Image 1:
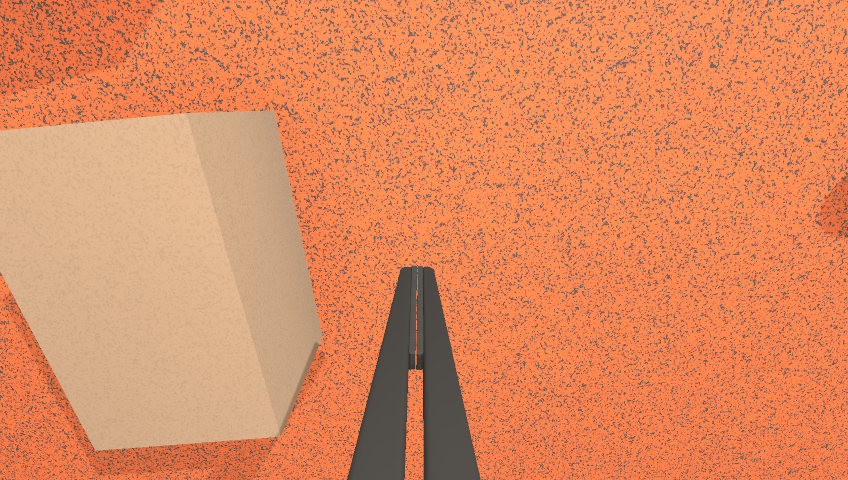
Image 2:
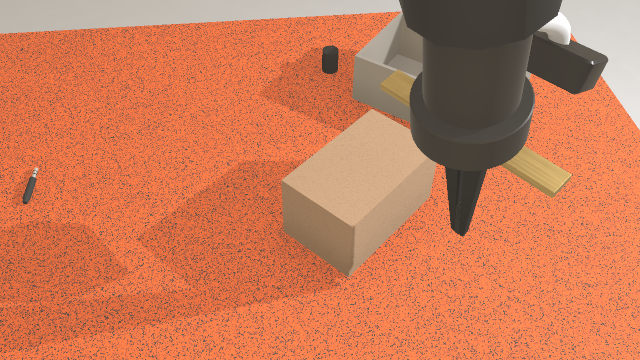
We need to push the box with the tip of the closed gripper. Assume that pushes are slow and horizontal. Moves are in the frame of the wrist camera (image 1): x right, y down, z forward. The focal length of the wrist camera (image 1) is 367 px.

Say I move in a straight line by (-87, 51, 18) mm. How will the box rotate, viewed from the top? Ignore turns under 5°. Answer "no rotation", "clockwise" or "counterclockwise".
clockwise
